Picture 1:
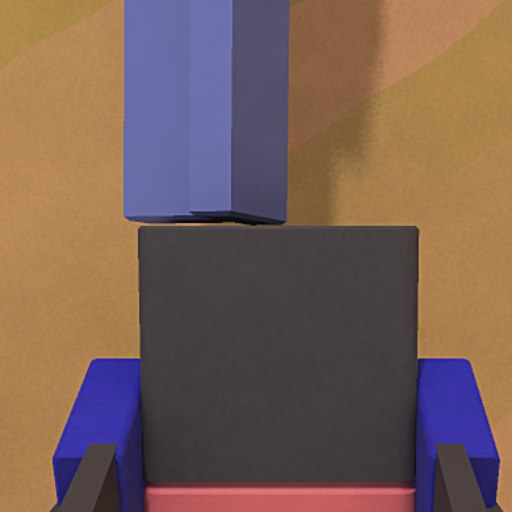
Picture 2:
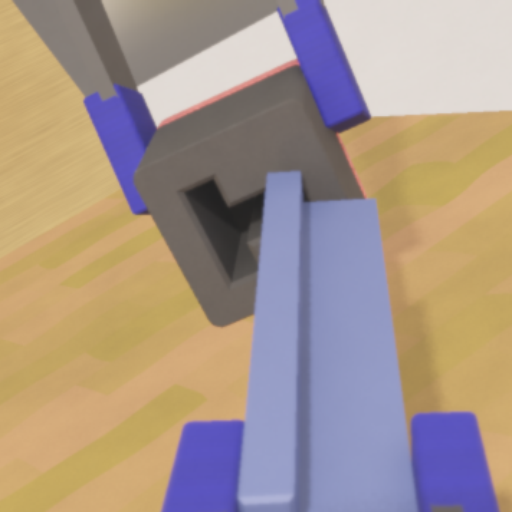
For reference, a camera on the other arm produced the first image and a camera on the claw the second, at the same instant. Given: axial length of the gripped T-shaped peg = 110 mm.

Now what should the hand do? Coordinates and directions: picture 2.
Swing the gripped T-shaped peg's back end 3° towards the camera, pivoting on its tip. Twist it 21° counterclockwise, as seen from its back end. Move the gripped T-shaped peg 13.6 mm left and 1.7 mm away from the camera. Then slide it straight in.
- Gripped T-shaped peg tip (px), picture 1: (197,221)
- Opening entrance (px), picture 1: (280,226)
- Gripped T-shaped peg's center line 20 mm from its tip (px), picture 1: (198,85)
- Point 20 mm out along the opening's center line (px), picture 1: (280,84)
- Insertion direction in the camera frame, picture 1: [0.00, 0.99, 0.13]
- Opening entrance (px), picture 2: (254,219)
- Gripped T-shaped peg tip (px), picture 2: (324,219)
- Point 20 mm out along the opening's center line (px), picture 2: (248,253)
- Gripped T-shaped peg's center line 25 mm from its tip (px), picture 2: (325,270)
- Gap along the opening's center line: 0.8 mm
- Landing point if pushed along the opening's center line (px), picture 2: (324,217)
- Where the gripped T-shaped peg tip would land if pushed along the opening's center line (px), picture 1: (197,227)
